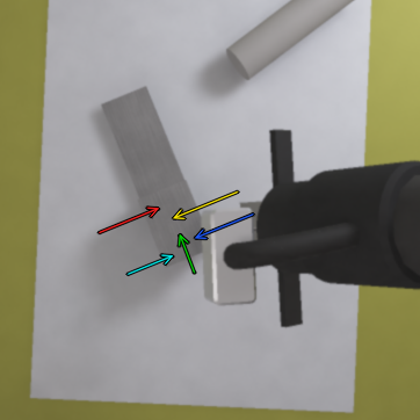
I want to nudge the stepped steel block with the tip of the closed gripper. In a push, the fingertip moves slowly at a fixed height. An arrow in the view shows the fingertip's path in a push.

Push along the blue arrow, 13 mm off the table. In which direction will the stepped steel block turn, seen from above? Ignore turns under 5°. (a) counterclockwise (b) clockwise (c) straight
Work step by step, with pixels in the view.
The push goes from [253, 214] to [196, 237].
In the view, it goes mostly left.
The center of mass is at [168, 204].
The push's line passes below the center of mass.
Pushing left, below the center of mass, turns it clockwise.
Answer: b
